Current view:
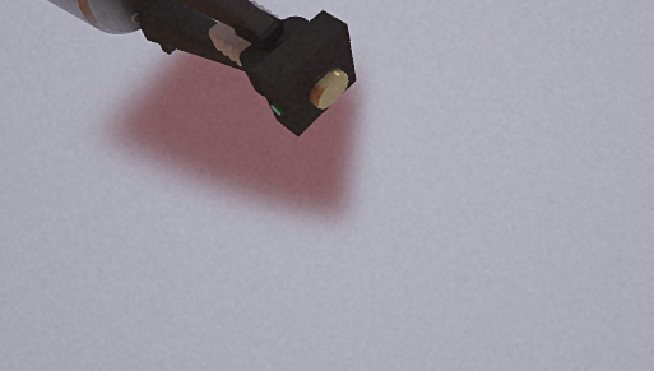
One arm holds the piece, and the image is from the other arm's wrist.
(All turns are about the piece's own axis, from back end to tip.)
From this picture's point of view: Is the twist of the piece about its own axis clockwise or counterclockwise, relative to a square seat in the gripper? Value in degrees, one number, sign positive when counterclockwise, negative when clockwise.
6
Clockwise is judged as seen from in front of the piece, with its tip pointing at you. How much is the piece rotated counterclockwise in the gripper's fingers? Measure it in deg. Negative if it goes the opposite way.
6
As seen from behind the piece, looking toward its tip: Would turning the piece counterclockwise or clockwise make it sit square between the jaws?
Counterclockwise
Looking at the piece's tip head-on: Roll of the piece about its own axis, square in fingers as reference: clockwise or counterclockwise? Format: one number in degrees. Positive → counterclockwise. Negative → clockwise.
6
